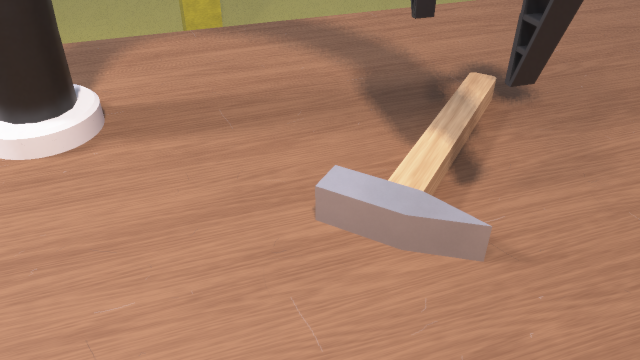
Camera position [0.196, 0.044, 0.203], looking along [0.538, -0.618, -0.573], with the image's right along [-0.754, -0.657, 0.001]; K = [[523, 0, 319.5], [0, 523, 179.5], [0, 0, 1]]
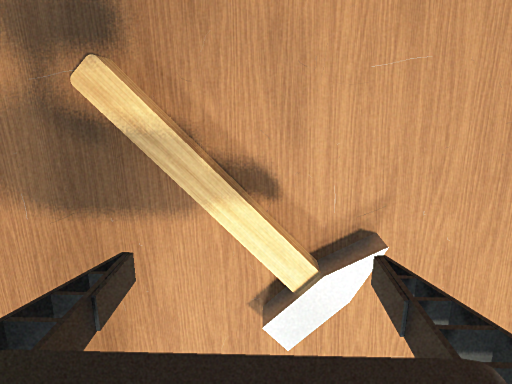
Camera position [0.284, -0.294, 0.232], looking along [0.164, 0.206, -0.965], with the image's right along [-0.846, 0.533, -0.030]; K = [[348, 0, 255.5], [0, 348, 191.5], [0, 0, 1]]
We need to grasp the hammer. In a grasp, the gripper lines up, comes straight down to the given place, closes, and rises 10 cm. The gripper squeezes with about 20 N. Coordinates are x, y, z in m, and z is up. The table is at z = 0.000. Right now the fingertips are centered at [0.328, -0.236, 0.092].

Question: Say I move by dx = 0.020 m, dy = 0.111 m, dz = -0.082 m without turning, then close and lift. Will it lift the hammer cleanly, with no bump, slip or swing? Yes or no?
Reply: No

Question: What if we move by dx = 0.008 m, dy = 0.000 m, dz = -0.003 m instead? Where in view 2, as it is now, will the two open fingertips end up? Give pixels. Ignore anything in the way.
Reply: [123, 271] and [353, 275]

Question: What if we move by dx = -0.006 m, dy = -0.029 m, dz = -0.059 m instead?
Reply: [149, 177] and [328, 178]

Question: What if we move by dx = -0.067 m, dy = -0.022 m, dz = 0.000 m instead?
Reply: [233, 145] and [499, 146]
